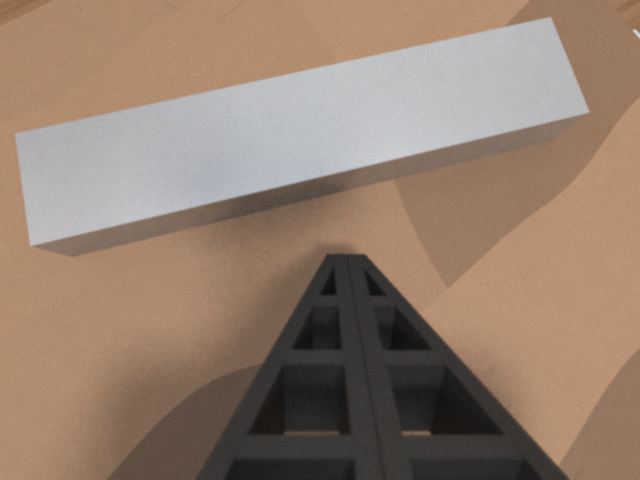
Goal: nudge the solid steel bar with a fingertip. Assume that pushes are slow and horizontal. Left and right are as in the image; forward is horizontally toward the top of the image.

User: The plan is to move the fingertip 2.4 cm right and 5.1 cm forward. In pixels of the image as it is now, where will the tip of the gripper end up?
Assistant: (424, 100)

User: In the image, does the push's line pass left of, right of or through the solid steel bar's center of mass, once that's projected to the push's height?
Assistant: Right of it

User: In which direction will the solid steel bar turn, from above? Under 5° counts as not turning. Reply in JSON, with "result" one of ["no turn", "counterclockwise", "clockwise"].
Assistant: {"result": "counterclockwise"}

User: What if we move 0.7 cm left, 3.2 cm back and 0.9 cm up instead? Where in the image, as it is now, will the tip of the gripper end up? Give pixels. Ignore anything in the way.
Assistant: (320, 408)

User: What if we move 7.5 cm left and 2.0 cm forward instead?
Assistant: (69, 197)
